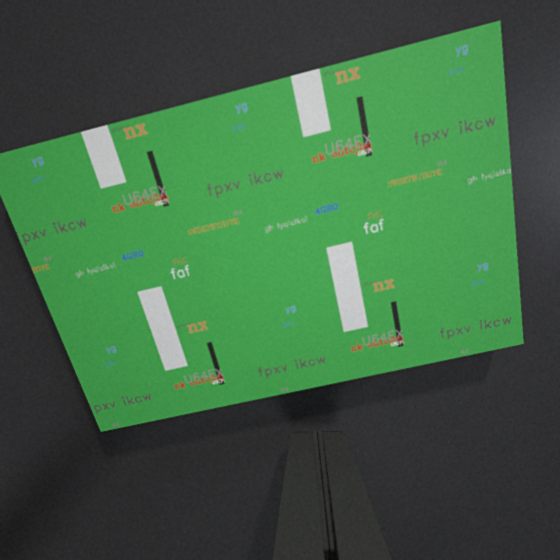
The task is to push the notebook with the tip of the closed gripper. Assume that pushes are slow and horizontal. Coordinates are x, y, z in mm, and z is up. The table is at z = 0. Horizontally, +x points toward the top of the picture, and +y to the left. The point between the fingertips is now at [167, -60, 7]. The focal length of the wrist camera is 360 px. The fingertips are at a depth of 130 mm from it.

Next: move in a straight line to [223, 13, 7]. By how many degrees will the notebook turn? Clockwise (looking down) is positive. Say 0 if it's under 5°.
32

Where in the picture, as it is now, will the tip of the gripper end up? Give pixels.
[95, 287]

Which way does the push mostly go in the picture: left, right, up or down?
left

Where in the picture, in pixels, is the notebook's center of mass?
[271, 252]
